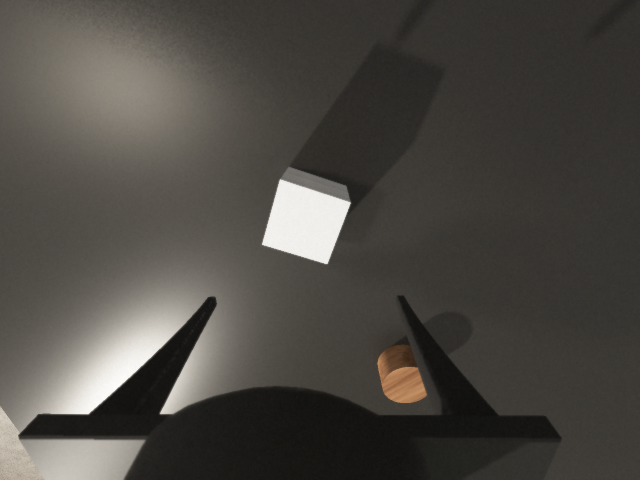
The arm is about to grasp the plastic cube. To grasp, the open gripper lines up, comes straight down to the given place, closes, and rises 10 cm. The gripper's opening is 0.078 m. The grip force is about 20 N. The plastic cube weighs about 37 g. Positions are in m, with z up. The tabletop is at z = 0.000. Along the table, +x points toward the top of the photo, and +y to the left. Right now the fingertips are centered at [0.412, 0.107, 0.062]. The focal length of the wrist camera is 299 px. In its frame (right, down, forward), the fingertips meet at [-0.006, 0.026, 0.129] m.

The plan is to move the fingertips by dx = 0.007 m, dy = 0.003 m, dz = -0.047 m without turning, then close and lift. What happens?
It slips out as the fingers close.
